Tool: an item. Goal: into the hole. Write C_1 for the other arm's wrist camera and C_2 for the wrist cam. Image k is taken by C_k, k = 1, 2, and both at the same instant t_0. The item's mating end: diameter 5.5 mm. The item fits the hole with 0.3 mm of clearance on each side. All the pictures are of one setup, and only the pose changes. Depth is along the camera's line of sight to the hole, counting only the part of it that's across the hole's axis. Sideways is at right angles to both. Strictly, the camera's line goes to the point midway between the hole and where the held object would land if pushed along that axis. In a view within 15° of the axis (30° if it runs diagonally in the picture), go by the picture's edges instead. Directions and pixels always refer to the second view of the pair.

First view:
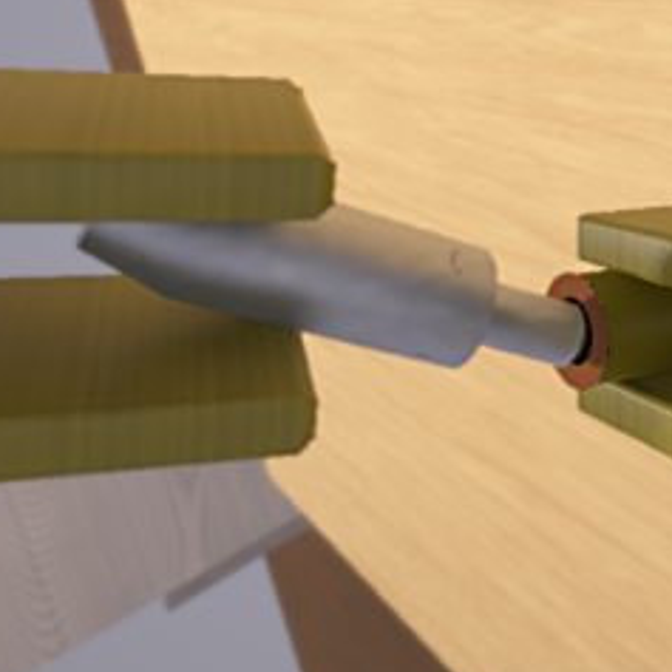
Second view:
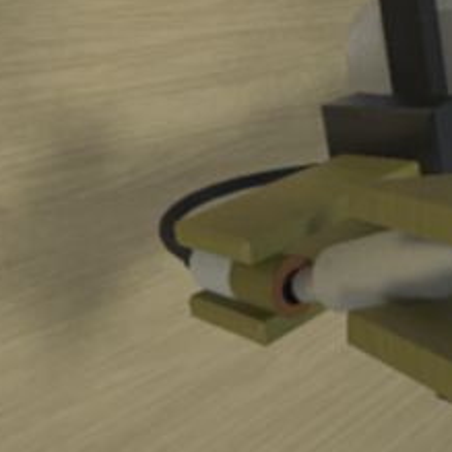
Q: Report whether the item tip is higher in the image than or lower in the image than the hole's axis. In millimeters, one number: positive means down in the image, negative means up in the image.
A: -0.5
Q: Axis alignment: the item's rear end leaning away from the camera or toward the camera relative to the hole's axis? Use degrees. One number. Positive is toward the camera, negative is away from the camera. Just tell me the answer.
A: 16
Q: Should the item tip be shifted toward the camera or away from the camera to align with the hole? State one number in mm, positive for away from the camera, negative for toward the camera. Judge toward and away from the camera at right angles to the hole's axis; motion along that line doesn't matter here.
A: -1.1
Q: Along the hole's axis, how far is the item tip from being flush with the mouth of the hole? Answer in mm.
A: 0.8 mm

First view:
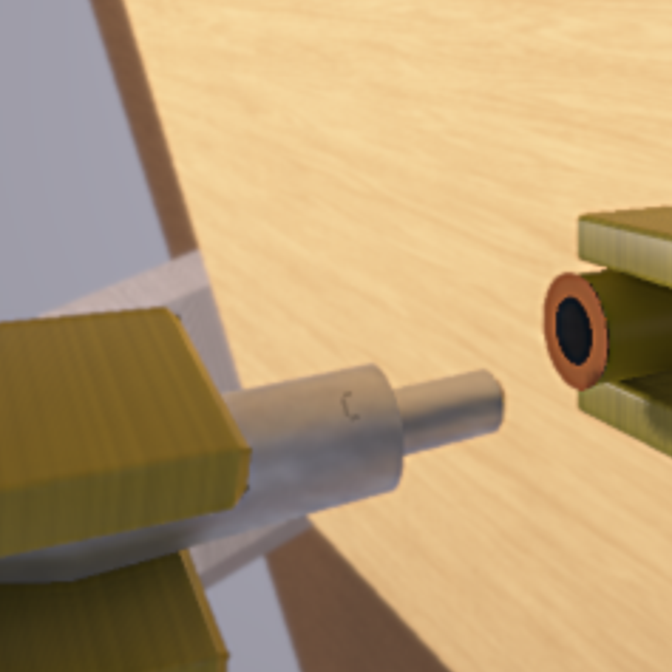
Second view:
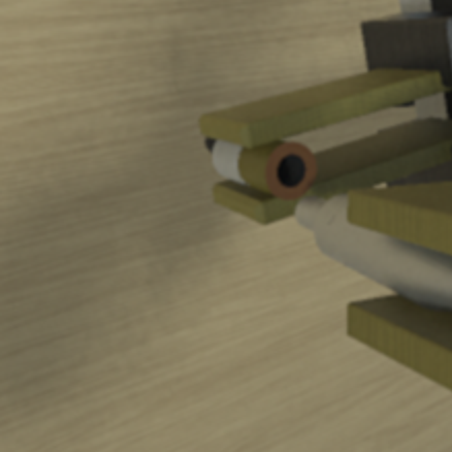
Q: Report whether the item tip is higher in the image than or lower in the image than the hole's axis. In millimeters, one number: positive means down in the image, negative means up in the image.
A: 5.6
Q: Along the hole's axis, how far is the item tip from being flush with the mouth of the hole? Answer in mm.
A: 7.0 mm
